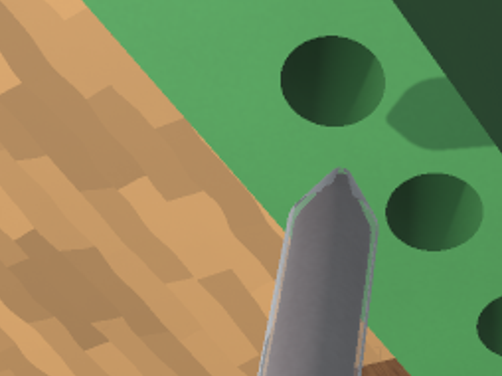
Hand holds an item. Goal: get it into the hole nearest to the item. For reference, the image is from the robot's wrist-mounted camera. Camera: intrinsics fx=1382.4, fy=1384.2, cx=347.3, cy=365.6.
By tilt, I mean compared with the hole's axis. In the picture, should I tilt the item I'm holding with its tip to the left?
Yes
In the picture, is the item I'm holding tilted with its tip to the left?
No
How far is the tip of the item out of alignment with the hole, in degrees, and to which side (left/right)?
3 degrees, right
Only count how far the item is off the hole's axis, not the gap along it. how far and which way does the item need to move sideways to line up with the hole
2 mm left
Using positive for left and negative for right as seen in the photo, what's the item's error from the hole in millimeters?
-2 mm
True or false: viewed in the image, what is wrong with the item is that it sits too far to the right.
True
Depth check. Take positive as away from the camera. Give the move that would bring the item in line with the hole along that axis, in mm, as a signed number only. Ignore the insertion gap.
-6
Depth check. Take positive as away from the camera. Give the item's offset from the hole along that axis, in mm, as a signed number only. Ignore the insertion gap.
+6
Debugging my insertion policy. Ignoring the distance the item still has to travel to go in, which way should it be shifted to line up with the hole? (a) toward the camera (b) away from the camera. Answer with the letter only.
a
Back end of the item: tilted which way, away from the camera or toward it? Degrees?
Away from the camera, 2°
